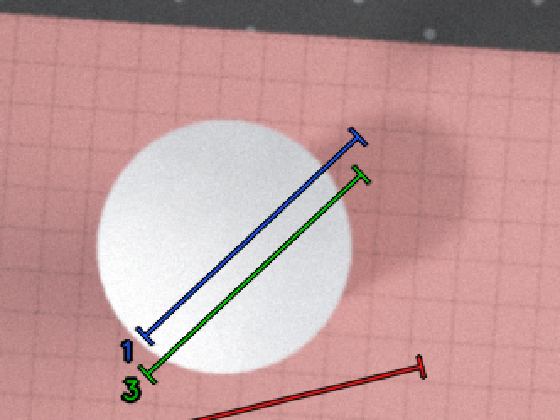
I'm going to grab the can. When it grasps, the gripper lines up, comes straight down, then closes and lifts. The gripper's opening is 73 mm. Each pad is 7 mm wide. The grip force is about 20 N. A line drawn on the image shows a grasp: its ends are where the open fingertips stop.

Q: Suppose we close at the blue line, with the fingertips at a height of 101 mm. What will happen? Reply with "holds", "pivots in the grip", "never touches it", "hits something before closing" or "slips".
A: holds
